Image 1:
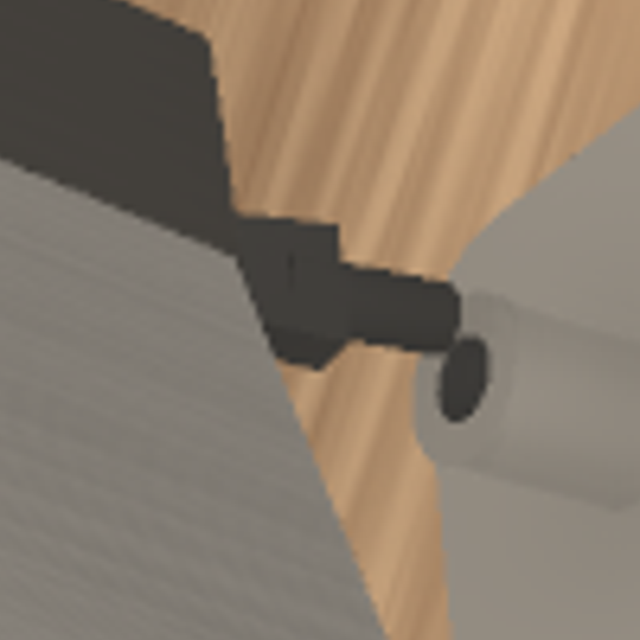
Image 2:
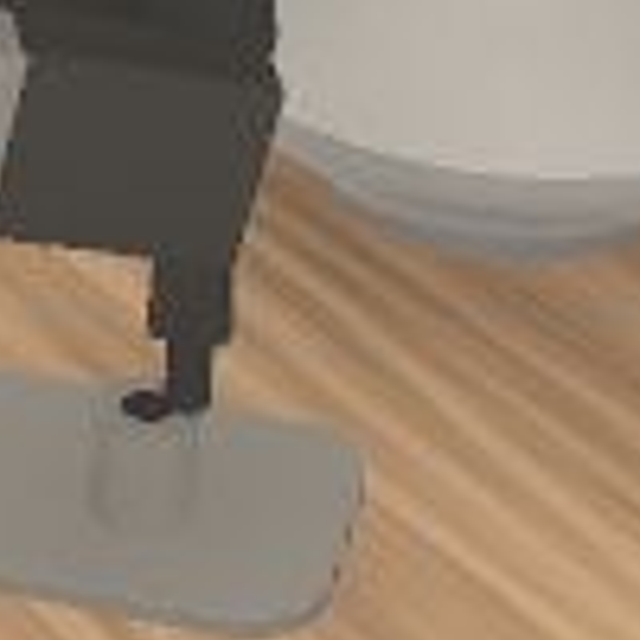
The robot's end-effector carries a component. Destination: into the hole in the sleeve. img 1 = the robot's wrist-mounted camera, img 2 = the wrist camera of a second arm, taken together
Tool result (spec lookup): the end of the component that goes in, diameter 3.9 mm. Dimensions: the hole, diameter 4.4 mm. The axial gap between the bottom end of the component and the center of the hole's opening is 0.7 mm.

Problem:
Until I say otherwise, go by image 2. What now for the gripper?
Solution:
Swing the component's rear end 6.2 degrees closer to the camera, pivoting on its tip. Move the component 0.3 cm left and 0.1 cm farther from the camera. Then guide it straight in.
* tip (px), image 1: [443, 319]
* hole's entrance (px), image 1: [463, 378]
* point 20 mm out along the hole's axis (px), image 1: [122, 280]
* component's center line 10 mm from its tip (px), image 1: [268, 286]
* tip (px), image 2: [187, 404]
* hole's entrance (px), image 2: [147, 405]
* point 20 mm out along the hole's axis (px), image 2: [156, 197]
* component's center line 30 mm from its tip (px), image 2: [200, 65]
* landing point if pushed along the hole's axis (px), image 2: [187, 411]
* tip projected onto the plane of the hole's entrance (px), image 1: [455, 322]
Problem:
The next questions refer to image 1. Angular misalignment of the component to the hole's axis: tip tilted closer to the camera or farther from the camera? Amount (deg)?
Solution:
closer, 3.7 degrees
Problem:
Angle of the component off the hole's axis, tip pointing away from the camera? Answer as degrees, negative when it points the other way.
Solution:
-3.7
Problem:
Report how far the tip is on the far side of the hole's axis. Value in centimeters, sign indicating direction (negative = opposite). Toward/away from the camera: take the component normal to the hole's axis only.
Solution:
0.2
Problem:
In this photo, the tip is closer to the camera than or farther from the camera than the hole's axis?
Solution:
farther
